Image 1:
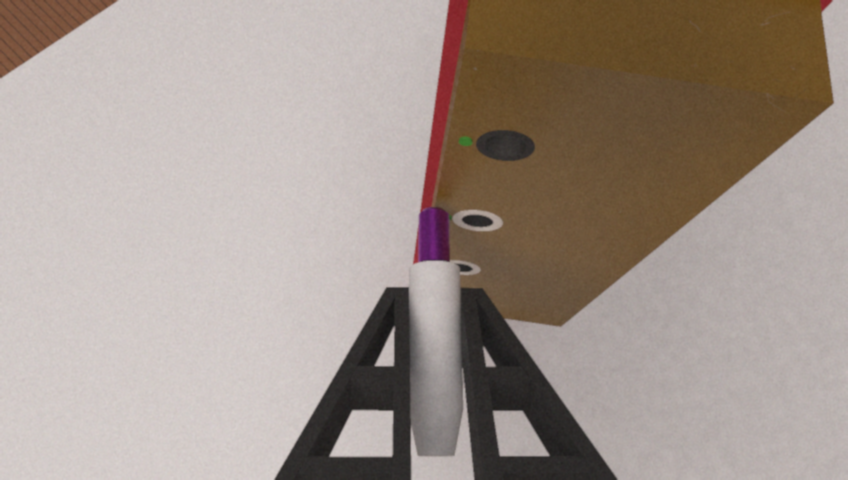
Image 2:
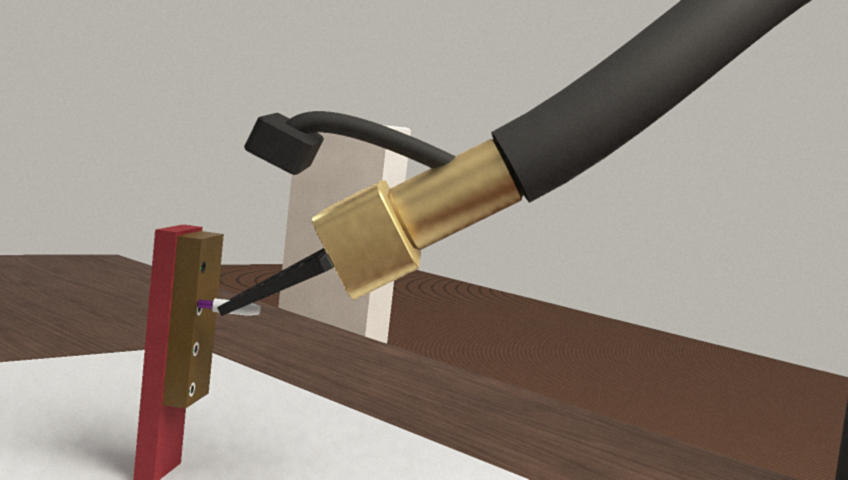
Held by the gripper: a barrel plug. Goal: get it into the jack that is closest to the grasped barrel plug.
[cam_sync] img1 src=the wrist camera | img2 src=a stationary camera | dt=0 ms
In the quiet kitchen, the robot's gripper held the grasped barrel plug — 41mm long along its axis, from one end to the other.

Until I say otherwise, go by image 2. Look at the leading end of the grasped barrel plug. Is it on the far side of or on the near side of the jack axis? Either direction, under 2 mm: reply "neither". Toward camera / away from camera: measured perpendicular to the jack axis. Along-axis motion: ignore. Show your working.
Image 2: tip at (197, 303), jack at (199, 308)
Image 1: tip at (433, 211), jack at (477, 220)
Let g be the gap along the axis, d the offset away from image 2's camera, and s the offset downward in image 2
s ≈ -3.1 mm
In image 2 it looks -1.7 mm out along the axis: 0.94 g + 0.34 d = -1.7
In image 1 it looks -8.0 mm across the axis (right is positive): 0.95 d - 0.3 s = -8.0
Solving: g = 1.6 mm, d = -9.4 mm
=> near side
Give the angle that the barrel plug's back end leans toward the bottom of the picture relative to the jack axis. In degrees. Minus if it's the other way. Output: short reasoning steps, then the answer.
Tip at (197, 303)
30 mm back along its center line: (242, 308)
If it were straight, that would be at (241, 309)
The difference has a component of 1.6 px toward the top of the picture
At about 1.52 px/mm, that's 1.6 / 1.52 = 1.1 mm
Its back end leans asin(1.1 / 30) = 2° that way, so its tip points toward the bottom of the picture
=> -2
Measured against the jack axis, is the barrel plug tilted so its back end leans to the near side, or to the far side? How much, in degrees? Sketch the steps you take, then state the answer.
Tip at (197, 303)
30 mm back along its center line: (242, 308)
If it were straight, that would be at (241, 309)
The difference has a component of 1.8 px to the far side
At about 0.46 px/mm, that's 1.8 / 0.46 = 3.9 mm
Its back end leans asin(3.9 / 30) = 7° that way, so its tip points to the near side
=> 7 deg to the far side
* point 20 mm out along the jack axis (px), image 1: (466, 324)
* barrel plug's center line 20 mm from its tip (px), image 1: (434, 320)
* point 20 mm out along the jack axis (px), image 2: (228, 312)
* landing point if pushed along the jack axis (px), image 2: (195, 303)
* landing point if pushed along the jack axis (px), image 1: (434, 203)
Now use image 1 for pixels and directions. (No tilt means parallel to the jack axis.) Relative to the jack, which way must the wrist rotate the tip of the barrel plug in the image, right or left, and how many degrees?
Right, 8 degrees
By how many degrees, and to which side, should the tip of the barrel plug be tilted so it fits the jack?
8° to the right
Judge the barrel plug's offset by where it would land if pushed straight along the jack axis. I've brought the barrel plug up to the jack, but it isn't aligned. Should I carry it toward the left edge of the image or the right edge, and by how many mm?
The right edge, 8.2 mm
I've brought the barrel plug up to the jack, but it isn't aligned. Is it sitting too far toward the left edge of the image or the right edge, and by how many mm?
The left edge, 8.2 mm
